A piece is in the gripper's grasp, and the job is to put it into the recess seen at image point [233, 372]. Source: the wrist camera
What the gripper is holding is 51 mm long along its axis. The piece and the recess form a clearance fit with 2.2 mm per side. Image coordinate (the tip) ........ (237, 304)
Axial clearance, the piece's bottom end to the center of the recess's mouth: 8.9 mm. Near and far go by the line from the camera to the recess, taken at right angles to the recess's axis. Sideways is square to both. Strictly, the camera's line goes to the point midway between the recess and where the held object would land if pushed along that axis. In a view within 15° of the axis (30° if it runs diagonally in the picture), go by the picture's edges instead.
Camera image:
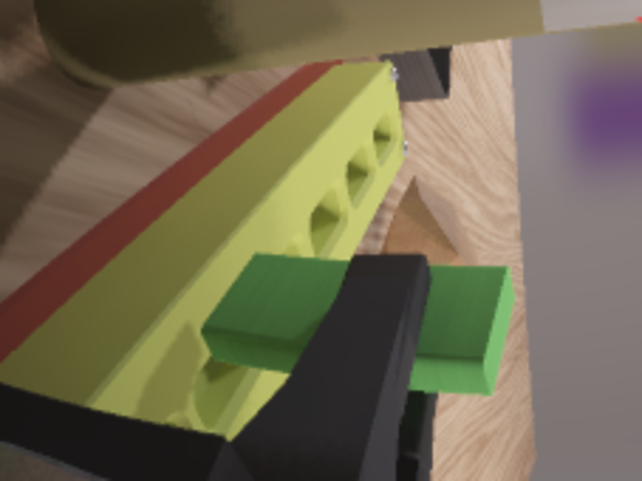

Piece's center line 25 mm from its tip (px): (355, 319)
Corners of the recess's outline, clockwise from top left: (249, 310), (265, 355), (216, 438), (194, 391)
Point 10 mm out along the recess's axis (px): (275, 376)
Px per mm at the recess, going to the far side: 2.3
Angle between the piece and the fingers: 83.7°
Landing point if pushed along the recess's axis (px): (198, 301)
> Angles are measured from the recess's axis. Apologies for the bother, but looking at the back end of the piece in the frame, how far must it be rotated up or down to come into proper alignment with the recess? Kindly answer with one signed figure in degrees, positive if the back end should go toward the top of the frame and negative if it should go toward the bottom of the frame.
+4.0°
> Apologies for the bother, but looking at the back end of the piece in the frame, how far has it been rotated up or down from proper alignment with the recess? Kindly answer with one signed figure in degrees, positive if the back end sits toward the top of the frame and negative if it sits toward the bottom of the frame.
-4.0°
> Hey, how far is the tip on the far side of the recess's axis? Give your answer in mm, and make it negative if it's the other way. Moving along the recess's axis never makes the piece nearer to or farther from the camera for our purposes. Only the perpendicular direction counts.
-14.7
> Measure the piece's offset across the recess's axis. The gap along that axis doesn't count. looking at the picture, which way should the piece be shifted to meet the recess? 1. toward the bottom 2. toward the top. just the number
1
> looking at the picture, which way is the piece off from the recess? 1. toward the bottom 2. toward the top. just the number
2
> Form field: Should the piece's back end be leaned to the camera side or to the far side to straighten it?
The back end should be leaned 4.9° to the far side.
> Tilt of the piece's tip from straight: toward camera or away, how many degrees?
Away, 4.9°
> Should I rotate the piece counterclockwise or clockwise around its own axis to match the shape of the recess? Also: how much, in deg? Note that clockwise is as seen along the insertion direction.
7.8° clockwise
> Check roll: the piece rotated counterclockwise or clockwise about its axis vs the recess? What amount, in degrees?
7.8° counterclockwise
